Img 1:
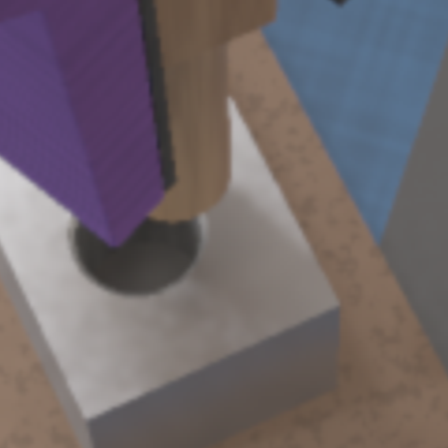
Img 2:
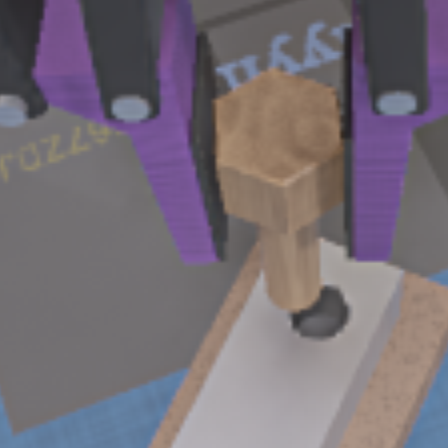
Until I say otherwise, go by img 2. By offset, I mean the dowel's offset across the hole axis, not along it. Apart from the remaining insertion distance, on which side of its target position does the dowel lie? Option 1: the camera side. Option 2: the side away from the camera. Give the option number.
2
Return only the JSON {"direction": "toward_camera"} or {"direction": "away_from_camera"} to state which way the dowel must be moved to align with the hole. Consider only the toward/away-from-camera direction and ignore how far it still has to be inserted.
{"direction": "toward_camera"}
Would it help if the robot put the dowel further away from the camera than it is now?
No
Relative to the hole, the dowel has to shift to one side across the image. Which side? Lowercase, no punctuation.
right
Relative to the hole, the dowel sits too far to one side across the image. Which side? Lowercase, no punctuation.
left
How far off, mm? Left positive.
4 mm
